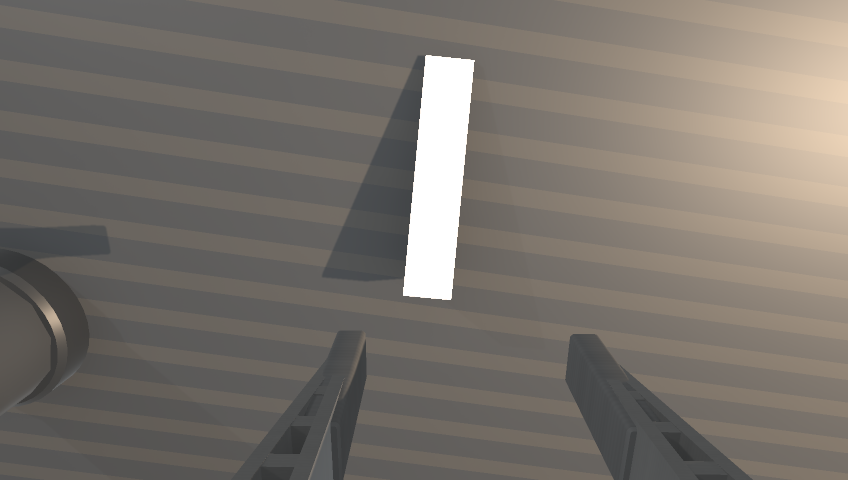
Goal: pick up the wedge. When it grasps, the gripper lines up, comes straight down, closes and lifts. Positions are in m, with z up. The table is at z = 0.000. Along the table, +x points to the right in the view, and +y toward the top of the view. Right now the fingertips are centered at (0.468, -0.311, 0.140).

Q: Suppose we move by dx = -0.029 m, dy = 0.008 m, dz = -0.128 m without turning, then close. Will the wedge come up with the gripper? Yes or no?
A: No

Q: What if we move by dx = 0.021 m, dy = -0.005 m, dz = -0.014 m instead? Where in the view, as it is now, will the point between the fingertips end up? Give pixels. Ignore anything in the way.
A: (536, 348)

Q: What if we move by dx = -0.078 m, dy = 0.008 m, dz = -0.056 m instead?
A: (235, 252)

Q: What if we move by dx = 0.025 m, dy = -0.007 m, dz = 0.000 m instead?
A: (564, 380)

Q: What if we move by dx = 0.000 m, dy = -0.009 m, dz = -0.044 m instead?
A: (455, 312)

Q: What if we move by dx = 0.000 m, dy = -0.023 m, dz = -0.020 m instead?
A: (459, 389)

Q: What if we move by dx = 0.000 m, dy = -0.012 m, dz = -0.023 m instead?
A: (459, 351)

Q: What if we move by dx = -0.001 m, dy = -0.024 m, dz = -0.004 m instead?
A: (458, 429)
